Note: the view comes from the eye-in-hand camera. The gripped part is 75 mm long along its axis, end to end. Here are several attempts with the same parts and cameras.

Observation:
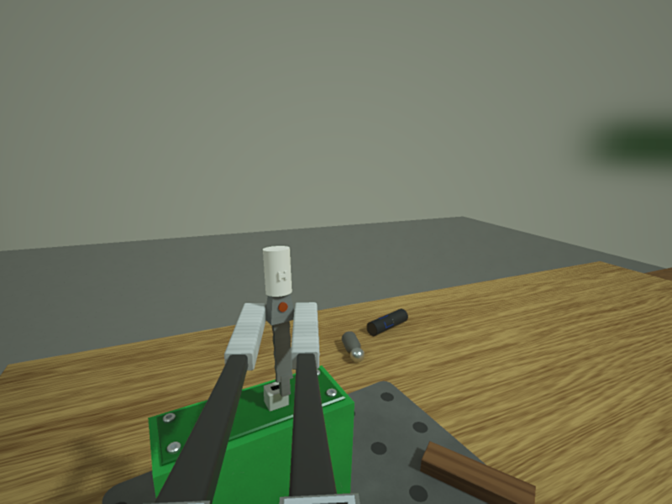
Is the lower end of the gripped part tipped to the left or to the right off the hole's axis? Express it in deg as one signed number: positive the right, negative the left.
2
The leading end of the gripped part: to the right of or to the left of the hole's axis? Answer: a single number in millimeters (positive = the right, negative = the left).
4.6
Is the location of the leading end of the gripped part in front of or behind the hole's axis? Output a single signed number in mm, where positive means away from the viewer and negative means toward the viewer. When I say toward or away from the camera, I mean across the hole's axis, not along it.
-6.6
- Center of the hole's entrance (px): (275, 387)
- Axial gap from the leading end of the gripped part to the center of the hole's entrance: 0.5 mm

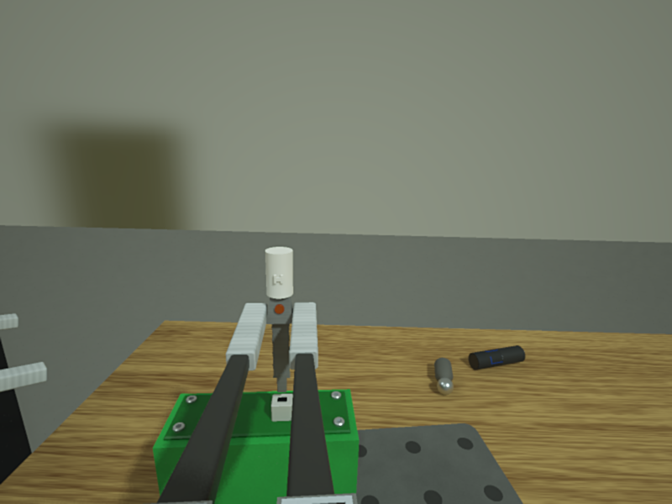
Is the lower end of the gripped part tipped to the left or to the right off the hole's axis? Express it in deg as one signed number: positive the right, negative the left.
0
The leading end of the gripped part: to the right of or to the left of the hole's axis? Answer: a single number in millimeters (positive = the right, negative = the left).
0.0
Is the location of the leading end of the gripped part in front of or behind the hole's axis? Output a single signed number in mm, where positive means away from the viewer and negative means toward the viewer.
0.0
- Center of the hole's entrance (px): (282, 399)
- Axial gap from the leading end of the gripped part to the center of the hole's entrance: 5.7 mm

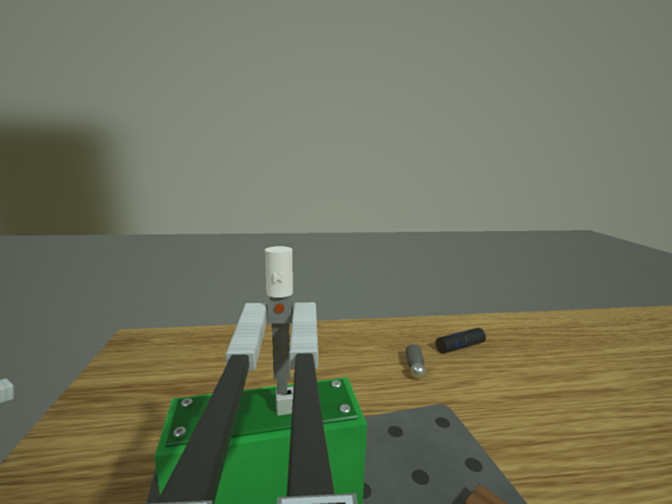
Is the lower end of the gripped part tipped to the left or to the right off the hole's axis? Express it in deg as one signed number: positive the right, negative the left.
0
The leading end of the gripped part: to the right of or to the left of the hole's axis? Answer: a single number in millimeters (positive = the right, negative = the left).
-2.1
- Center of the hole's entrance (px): (286, 392)
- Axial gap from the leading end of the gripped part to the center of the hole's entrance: 0.2 mm

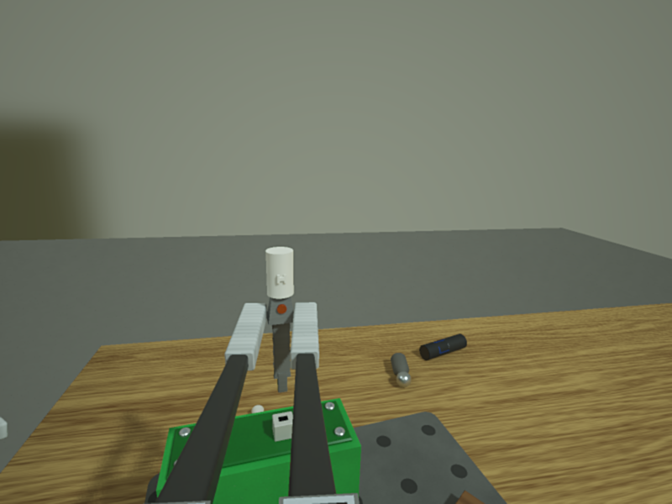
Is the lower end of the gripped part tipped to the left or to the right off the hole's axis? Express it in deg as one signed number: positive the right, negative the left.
0
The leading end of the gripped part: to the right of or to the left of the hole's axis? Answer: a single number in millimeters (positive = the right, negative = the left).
0.0
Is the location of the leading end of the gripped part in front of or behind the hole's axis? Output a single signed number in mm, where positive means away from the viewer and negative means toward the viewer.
0.0
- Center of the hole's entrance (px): (283, 418)
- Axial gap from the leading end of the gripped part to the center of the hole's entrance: 17.7 mm

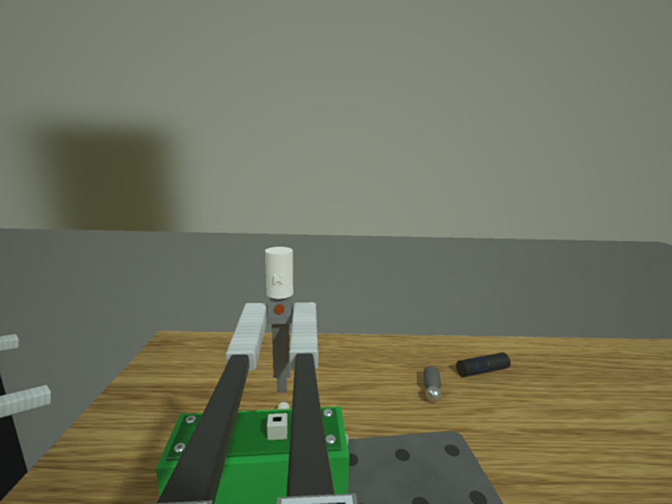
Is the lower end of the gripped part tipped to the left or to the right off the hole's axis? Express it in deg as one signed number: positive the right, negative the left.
0
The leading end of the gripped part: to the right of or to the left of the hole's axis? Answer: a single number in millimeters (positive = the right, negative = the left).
3.0
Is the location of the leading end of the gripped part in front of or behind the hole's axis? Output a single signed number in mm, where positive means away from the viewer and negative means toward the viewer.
-7.7
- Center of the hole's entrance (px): (277, 419)
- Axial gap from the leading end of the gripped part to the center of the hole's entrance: 24.6 mm

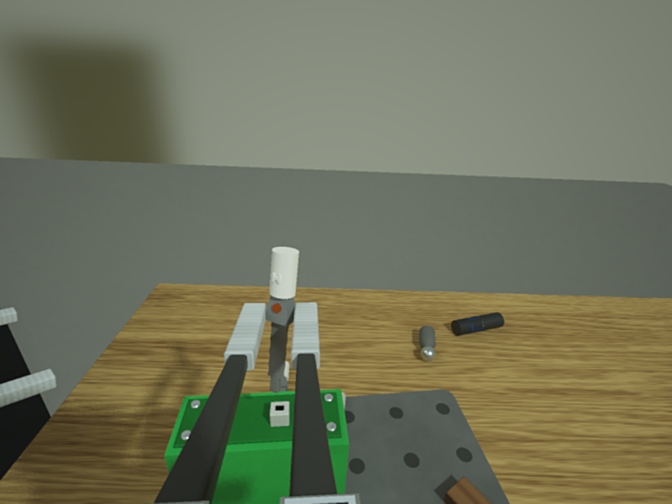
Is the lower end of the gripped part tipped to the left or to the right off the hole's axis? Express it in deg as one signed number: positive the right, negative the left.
-6
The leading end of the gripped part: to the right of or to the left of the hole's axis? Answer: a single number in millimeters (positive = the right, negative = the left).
-2.1
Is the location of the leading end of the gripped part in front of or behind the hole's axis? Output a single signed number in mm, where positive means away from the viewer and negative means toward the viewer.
-9.7
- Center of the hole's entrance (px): (279, 407)
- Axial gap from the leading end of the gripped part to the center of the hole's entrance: 25.1 mm

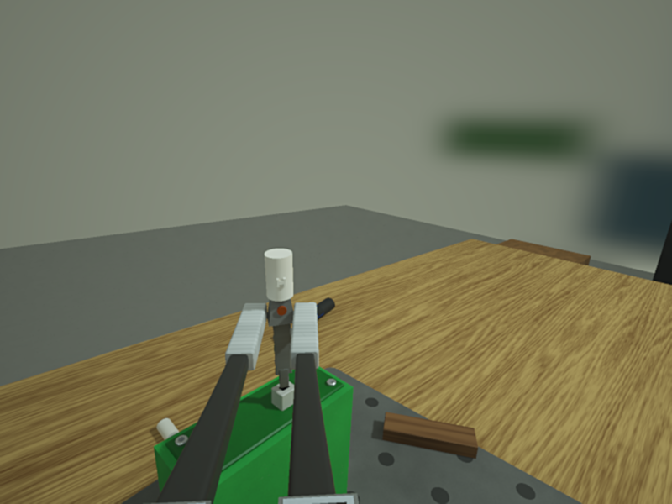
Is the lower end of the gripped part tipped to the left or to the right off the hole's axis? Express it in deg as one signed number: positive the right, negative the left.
2
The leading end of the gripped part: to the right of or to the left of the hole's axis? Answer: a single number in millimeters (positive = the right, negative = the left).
-0.1
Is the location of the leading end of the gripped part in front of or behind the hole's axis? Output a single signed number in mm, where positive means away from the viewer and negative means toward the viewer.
-1.5
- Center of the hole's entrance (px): (284, 387)
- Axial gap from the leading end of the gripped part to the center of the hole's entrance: 2.5 mm

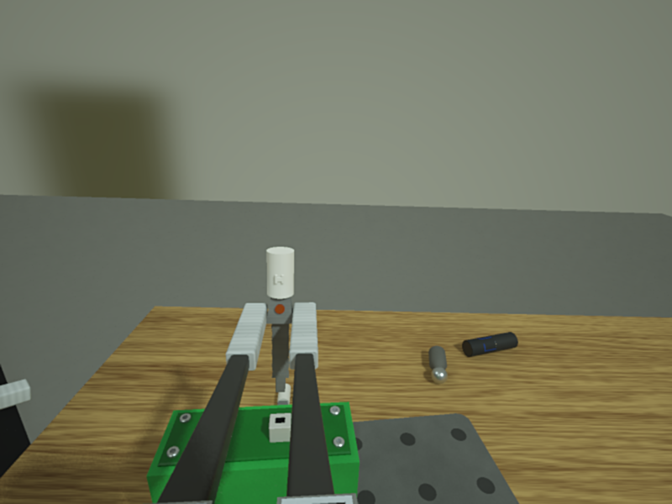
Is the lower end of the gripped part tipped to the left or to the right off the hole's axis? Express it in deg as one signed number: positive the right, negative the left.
-1
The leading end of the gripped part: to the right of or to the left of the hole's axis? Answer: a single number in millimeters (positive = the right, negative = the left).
0.7
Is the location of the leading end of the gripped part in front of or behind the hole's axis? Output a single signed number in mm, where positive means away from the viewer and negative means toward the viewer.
9.1
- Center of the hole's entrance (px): (280, 420)
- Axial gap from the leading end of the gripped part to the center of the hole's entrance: 10.8 mm
